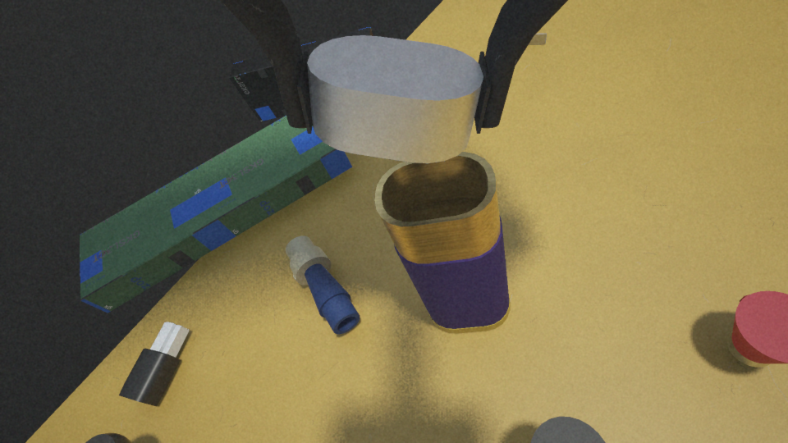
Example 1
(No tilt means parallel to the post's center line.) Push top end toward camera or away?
toward
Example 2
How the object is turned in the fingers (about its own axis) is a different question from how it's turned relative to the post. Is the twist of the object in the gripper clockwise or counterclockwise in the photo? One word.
clockwise
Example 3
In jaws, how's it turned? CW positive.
+9°
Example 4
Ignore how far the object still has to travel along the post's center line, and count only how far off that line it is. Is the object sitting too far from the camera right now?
Yes
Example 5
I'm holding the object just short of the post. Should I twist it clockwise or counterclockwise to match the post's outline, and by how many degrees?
Counterclockwise, 8 degrees.
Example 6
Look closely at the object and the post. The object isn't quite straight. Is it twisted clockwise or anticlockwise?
clockwise
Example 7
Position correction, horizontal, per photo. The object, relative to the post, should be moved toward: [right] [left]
Right
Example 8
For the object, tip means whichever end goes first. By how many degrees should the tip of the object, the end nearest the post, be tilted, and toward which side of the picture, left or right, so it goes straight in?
20° to the right
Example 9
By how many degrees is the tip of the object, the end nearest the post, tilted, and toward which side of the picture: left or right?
20° to the left
